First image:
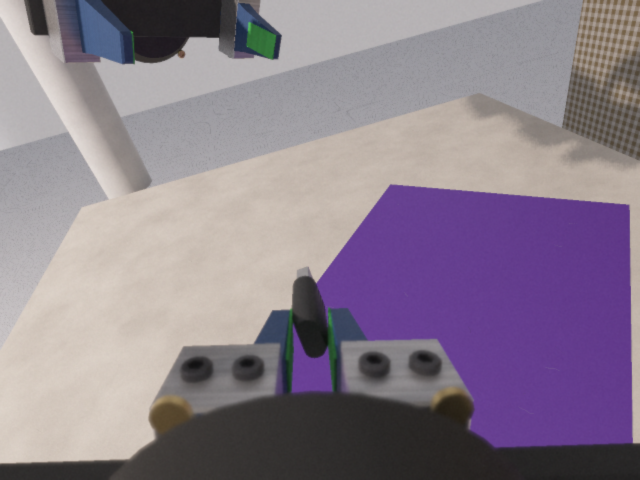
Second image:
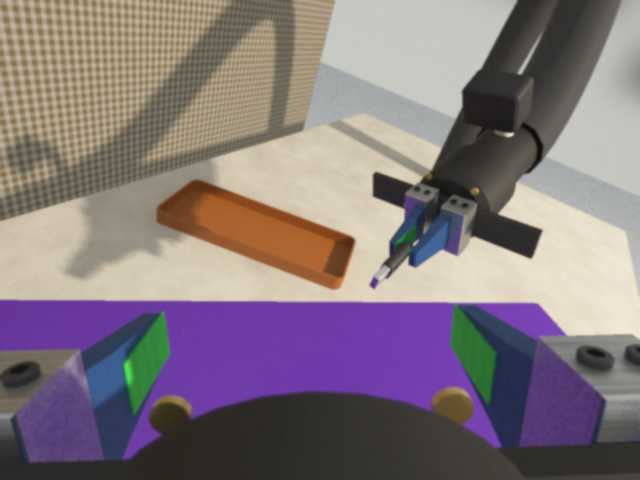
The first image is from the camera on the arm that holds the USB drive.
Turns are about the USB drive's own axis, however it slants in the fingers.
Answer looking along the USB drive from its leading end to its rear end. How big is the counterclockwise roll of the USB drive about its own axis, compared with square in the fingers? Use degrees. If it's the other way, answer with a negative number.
-19
